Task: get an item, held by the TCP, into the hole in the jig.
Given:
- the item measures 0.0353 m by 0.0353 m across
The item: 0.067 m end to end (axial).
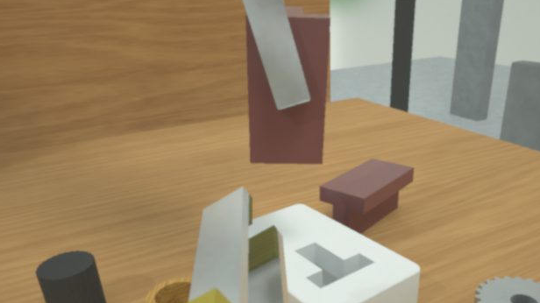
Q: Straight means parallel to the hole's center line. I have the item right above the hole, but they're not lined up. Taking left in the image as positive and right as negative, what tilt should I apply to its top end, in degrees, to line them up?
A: 4°
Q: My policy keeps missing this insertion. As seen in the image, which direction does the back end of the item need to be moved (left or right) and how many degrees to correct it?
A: Left, 4 degrees
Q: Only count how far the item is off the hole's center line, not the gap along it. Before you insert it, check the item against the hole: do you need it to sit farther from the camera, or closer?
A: Closer
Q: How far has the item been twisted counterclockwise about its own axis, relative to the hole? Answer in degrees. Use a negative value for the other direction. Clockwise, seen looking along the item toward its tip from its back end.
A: -35
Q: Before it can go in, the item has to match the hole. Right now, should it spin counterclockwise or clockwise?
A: counterclockwise
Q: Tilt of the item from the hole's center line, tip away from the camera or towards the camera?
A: away
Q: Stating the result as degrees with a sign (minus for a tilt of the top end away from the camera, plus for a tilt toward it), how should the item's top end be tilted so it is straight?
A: -5°
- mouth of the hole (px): (325, 259)
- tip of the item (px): (286, 149)
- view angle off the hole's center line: 58 degrees
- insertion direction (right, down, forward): [0.03, 0.90, 0.43]
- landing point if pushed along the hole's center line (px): (290, 239)
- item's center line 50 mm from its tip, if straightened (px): (281, 48)
